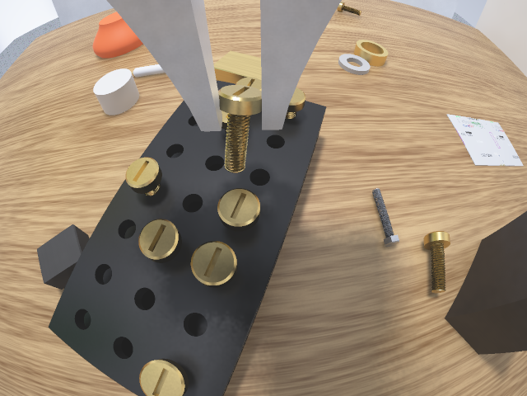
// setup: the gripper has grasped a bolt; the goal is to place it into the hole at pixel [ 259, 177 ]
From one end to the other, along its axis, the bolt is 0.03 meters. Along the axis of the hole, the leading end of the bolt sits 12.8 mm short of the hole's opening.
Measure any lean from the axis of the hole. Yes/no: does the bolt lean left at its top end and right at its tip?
no

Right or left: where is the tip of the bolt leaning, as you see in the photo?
left
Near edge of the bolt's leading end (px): (234, 173)

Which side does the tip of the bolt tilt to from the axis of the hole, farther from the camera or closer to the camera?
Closer
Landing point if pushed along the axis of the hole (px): (236, 184)

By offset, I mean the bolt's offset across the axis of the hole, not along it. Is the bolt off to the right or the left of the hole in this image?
The left

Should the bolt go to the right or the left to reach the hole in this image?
The right

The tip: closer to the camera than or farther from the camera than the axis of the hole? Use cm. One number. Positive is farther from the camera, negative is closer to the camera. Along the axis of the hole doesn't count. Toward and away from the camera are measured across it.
-0.3

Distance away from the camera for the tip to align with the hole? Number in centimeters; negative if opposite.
+0.3
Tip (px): (234, 167)
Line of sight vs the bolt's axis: 55°
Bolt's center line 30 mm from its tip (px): (241, 92)
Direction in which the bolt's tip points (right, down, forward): [-0.12, 0.76, 0.64]
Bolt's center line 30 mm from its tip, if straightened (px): (227, 108)
